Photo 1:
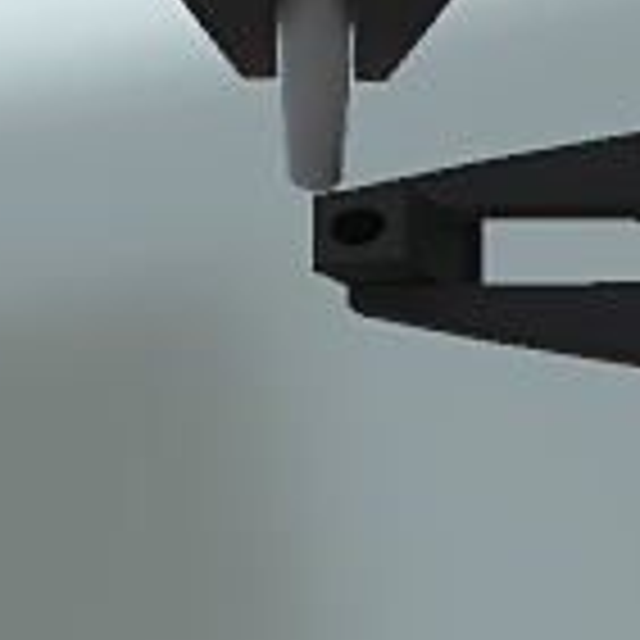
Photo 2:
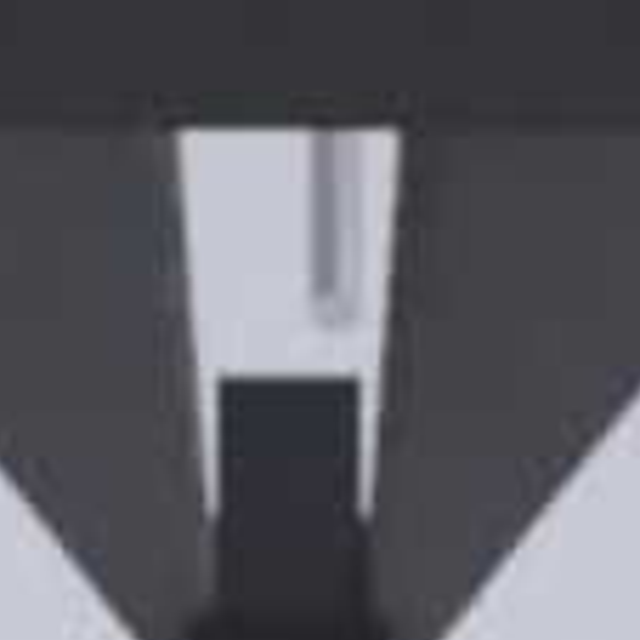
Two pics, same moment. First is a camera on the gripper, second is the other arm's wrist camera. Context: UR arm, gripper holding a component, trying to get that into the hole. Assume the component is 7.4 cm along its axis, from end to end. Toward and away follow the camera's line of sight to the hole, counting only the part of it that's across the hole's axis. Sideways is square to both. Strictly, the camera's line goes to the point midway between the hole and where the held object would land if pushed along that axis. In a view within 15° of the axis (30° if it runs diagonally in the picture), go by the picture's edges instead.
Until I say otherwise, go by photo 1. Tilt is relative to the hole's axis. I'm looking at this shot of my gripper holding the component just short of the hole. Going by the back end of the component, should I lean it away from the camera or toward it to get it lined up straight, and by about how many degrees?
Away from the camera, 23°
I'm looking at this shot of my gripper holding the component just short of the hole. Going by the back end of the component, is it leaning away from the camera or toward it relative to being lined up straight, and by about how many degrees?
Toward the camera, 23°
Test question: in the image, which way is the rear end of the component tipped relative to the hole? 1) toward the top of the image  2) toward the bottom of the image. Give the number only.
1
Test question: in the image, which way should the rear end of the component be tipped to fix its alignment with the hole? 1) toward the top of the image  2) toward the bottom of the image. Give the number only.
2
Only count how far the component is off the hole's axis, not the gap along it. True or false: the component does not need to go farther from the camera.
True
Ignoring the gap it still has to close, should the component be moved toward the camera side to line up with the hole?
Yes
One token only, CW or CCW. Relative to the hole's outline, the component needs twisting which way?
CCW
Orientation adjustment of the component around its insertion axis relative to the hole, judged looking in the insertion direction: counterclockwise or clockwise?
counterclockwise
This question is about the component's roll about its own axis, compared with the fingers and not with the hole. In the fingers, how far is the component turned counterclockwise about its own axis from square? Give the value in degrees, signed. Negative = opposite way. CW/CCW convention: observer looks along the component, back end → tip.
-6
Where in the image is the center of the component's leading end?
(314, 174)
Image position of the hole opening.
(357, 226)
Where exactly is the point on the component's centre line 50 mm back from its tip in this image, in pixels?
(315, 32)
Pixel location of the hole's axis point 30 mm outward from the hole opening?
(248, 166)
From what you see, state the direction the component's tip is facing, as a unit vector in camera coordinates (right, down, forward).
[-0.03, -0.01, 1.00]
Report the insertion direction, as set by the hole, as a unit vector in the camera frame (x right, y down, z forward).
[0.41, 0.00, 0.91]
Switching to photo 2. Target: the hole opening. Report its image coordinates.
(288, 443)
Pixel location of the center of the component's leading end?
(336, 313)
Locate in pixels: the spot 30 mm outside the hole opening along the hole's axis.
(288, 143)
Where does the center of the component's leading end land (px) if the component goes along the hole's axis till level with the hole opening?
(338, 444)
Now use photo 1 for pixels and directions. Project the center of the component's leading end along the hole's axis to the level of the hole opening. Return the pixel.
(356, 198)
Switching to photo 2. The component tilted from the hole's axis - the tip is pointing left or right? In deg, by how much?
0°
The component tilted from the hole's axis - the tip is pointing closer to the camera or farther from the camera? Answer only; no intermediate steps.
Farther
